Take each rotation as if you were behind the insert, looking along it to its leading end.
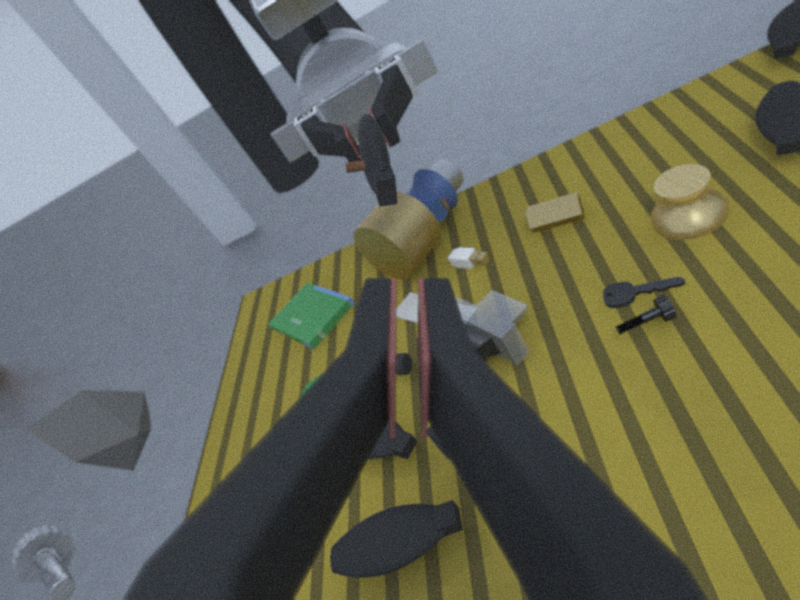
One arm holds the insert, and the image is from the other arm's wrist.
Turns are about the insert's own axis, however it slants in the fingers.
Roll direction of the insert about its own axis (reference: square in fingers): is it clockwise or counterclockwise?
counterclockwise
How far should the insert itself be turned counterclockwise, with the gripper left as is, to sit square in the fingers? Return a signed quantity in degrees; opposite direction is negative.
-23.8
